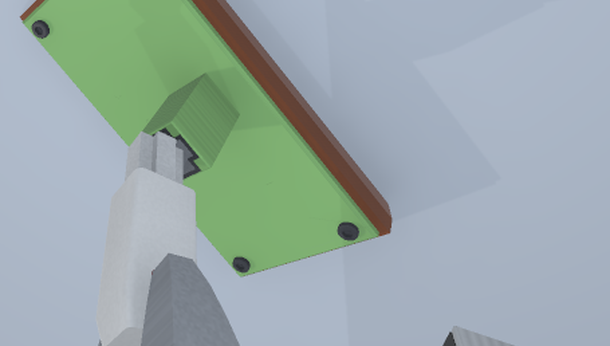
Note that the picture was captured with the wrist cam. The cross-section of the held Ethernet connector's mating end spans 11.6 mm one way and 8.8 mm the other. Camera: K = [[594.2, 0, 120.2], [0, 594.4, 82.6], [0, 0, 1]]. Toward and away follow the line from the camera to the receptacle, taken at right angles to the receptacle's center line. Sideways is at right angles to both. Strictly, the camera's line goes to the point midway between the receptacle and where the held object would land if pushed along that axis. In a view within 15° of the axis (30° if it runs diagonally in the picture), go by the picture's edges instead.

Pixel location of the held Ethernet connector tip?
(155, 148)
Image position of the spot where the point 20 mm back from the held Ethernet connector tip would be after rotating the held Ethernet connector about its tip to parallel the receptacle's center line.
(119, 200)
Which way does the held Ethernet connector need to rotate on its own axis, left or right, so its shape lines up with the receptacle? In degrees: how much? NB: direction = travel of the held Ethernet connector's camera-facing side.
15° right
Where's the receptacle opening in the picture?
(170, 155)
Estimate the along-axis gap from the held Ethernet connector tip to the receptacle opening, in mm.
2.4
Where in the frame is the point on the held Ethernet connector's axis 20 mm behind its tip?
(151, 212)
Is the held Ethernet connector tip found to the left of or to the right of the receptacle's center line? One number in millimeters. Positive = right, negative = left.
-4.1
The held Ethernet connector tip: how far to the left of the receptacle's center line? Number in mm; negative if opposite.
+4.1
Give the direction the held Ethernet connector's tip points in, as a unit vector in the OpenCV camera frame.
[0.09, -0.61, 0.79]
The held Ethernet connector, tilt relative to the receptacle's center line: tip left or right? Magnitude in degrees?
21° left
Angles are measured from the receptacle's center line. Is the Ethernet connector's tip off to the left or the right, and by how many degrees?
The left, 21°
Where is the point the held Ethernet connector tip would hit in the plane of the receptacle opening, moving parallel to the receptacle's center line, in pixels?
(159, 142)
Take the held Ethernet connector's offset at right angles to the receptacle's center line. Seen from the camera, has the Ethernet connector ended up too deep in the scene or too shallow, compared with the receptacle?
Too shallow
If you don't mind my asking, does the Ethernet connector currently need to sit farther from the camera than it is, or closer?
farther
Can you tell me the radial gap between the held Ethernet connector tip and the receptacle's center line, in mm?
4.4
